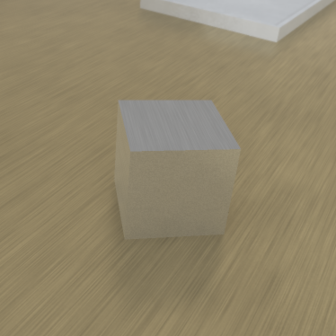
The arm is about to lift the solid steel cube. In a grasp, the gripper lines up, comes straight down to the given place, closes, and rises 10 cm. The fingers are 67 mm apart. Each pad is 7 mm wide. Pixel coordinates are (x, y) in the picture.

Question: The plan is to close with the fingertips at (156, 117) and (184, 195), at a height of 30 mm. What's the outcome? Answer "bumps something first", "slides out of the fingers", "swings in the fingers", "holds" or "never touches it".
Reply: holds
